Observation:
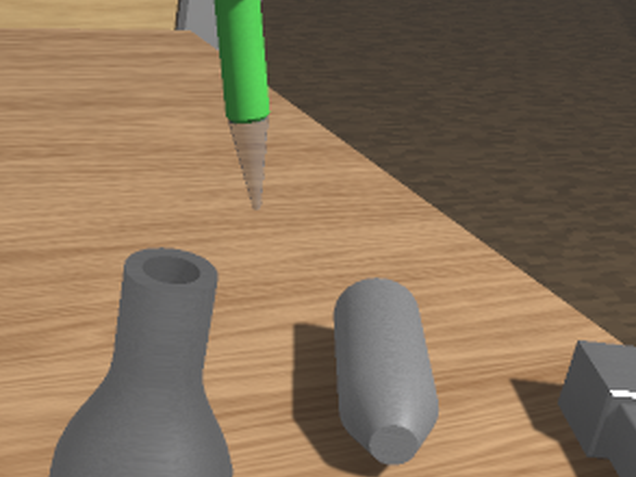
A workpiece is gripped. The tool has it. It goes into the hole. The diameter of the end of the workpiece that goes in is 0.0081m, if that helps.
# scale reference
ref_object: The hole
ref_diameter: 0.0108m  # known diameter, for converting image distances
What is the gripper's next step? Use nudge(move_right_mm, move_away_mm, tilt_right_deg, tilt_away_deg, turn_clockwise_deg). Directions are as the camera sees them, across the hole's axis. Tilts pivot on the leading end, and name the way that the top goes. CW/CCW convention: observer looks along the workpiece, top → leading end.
nudge(-14.5, -25.7, 14, -5, 0)
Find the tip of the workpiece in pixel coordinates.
(256, 208)
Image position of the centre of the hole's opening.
(171, 269)
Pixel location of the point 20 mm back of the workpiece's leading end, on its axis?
(247, 114)
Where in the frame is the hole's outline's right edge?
(200, 274)
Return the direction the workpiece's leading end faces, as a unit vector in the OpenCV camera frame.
[0.11, 0.95, 0.29]
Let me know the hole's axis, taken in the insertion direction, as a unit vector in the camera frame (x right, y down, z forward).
[-0.13, 0.91, 0.38]
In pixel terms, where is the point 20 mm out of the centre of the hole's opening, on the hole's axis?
(185, 170)
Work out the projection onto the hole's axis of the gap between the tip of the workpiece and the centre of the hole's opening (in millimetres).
3.4
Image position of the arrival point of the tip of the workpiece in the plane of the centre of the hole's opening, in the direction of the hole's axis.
(254, 223)
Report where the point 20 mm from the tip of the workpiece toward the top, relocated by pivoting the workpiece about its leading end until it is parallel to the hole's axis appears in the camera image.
(272, 117)
